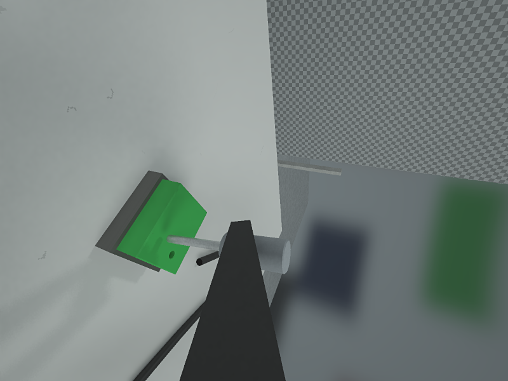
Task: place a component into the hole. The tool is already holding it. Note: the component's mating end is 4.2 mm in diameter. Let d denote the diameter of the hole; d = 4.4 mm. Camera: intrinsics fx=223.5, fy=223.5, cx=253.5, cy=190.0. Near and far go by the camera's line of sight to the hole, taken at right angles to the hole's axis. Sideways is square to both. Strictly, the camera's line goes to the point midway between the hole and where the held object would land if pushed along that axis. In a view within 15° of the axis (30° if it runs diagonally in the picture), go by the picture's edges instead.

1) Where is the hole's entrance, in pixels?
(172, 254)
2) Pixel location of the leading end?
(167, 238)
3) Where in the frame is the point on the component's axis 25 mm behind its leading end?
(209, 244)
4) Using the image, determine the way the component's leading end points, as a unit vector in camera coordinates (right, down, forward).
[-0.93, -0.04, 0.36]
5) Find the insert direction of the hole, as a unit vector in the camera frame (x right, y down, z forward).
[-0.90, -0.18, 0.38]
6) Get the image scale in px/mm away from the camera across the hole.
1.1
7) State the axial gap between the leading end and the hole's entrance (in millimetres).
4 mm
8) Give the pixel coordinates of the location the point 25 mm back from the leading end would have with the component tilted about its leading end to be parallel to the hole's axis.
(208, 252)
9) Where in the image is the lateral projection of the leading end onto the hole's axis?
(177, 256)
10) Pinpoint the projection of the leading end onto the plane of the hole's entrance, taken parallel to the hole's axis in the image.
(161, 236)
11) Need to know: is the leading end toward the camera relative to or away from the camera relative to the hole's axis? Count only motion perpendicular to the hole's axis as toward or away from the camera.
Toward
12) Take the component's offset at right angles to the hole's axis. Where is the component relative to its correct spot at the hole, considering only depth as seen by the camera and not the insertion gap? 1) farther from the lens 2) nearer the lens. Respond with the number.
2
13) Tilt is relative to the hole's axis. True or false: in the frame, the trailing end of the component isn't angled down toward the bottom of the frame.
True
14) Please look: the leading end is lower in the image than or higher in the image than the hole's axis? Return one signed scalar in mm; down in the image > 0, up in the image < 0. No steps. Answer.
-7
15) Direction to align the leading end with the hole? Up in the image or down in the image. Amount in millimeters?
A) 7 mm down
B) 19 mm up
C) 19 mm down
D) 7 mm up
A
